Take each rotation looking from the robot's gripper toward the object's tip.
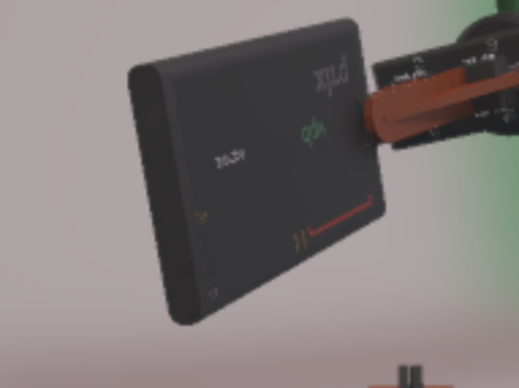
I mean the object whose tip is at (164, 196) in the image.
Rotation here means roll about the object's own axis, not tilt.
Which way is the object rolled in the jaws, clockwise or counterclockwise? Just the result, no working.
Counterclockwise
